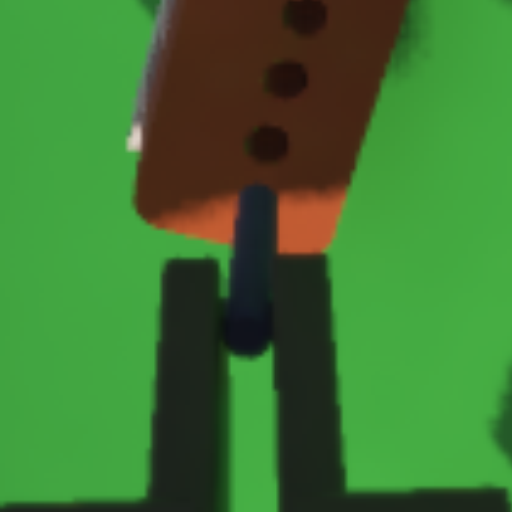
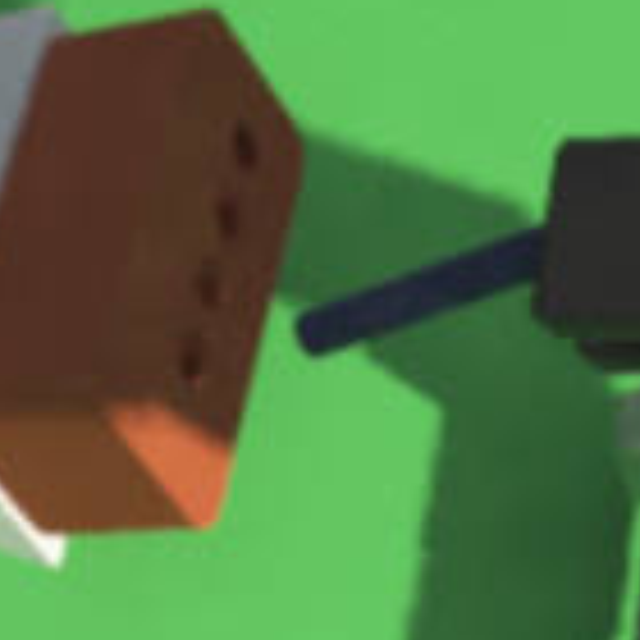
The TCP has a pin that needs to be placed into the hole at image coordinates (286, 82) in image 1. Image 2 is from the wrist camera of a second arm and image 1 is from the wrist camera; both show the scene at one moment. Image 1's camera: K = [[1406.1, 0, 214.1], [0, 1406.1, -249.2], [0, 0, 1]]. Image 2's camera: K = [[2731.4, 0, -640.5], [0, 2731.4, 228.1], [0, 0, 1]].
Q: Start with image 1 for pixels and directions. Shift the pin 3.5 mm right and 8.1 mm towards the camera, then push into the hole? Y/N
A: No. Tilt the pin's rear end 15° away from the camera, pivoting on its tip. Then make that move, and guide it straight in.
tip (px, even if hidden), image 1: (258, 202)
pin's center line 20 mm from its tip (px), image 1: (252, 277)
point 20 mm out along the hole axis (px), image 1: (290, 182)
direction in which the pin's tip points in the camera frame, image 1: [0.06, -0.04, 1.00]
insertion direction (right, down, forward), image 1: [0.03, -0.29, 0.96]
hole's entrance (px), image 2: (211, 285)
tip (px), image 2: (302, 338)
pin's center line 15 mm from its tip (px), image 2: (457, 281)
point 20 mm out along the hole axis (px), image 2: (412, 261)
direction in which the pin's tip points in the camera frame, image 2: [-0.71, 0.36, 0.60]
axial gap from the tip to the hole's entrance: 11.6 mm
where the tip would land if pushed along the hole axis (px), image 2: (187, 350)
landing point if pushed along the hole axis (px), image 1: (257, 143)
